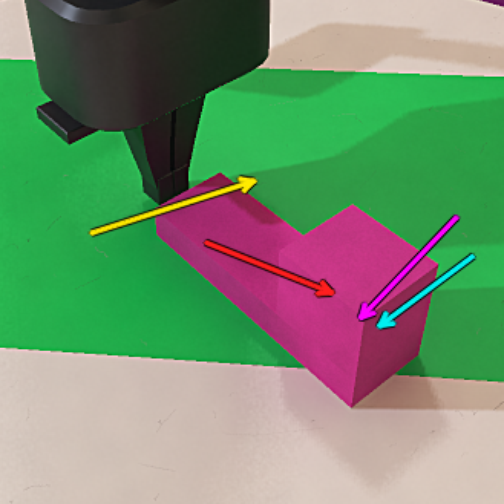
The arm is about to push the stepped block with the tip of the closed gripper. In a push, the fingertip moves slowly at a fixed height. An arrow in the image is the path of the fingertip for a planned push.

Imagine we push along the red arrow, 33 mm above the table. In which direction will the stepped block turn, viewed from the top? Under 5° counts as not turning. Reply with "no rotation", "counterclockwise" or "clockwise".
counterclockwise
